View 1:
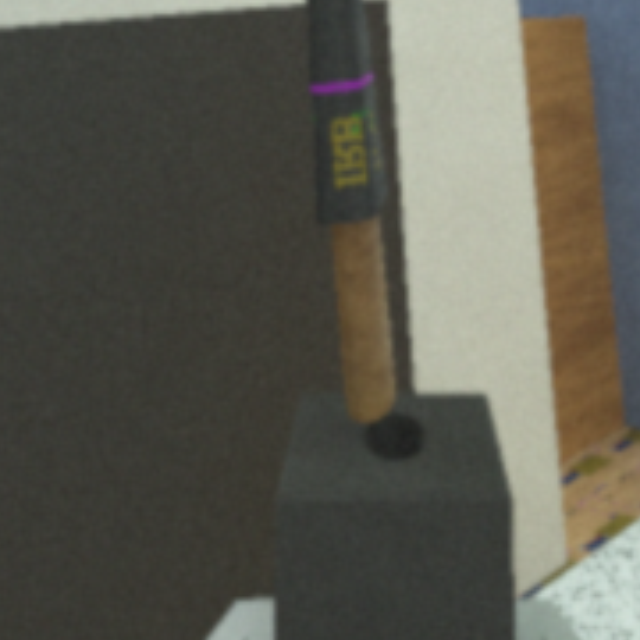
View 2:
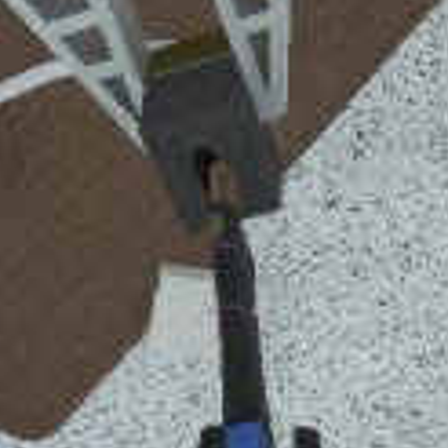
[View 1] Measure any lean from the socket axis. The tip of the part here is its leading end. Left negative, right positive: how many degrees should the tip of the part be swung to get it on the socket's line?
-5.7°
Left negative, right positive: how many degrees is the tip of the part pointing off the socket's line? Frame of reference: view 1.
5.7°
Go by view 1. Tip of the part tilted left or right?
Right
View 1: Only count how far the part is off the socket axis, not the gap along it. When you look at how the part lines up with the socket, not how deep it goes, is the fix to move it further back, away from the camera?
No
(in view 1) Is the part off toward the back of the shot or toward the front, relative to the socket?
Toward the back
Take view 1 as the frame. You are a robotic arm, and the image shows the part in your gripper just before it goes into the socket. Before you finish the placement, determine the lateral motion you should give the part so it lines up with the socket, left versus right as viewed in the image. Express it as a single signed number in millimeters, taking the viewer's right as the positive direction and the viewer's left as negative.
+1.7 mm
